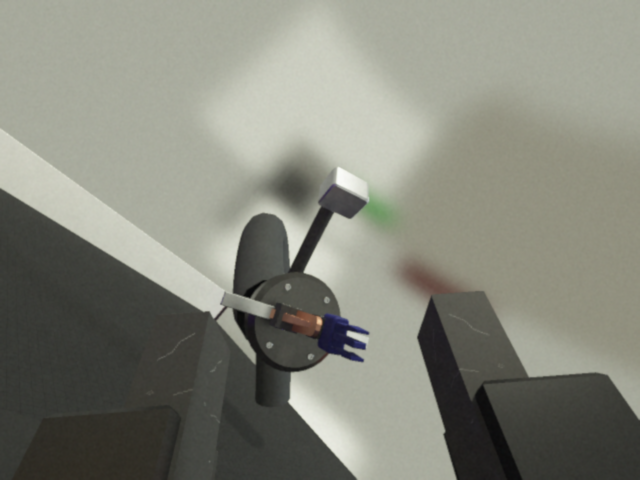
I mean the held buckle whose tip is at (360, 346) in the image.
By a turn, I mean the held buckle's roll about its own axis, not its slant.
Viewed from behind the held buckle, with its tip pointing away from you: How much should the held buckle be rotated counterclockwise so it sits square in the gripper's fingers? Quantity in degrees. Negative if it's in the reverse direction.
5
